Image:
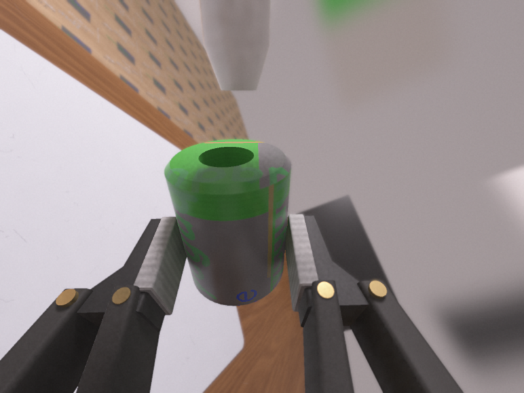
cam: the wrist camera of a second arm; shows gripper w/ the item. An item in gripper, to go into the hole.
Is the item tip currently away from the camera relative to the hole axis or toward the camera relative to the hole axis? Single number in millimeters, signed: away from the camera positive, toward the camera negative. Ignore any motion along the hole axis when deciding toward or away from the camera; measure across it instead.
-1
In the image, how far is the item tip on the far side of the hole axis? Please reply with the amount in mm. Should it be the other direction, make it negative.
-1
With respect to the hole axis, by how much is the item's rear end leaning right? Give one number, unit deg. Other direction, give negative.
1
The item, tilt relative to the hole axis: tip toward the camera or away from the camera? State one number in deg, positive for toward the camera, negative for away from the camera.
4
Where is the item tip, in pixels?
(239, 90)
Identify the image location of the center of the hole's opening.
(226, 155)
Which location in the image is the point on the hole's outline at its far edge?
(226, 146)
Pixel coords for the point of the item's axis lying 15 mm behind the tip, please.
(236, 27)
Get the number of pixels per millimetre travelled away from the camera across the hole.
1.1
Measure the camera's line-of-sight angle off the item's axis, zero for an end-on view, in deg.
88 deg
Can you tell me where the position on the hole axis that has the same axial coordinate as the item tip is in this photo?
(220, 90)
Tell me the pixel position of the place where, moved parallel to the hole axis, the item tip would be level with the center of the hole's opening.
(242, 155)
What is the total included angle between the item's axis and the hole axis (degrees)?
4 deg
